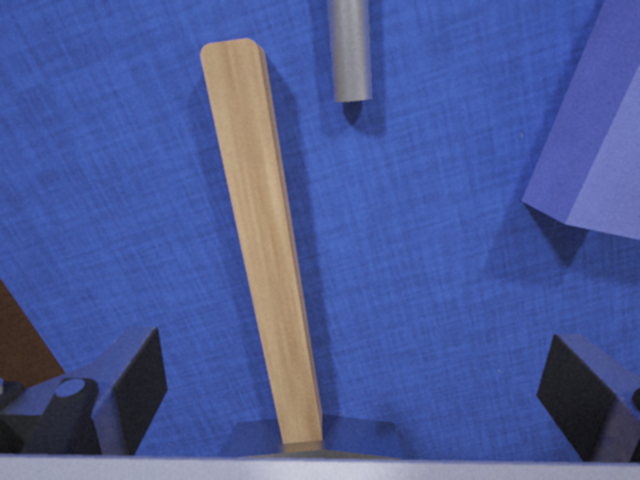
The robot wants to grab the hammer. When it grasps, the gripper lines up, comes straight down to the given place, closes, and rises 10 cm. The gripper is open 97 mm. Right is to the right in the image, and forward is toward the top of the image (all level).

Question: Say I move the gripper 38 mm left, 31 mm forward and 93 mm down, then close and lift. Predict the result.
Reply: It swings in the fingers, since they grip too far from its center of mass.

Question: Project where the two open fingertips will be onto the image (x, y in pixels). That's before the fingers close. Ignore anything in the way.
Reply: (147, 168) and (361, 172)

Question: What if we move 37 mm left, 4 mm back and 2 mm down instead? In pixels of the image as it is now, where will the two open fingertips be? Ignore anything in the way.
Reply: (28, 368) and (396, 374)

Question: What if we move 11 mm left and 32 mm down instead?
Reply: (165, 297) and (457, 302)

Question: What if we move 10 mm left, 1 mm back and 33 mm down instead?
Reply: (172, 297) and (461, 302)

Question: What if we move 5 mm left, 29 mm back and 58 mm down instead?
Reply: (214, 326) and (443, 329)

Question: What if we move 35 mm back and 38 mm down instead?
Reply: (215, 370) and (470, 374)

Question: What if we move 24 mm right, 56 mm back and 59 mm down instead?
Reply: (284, 376) and (499, 379)
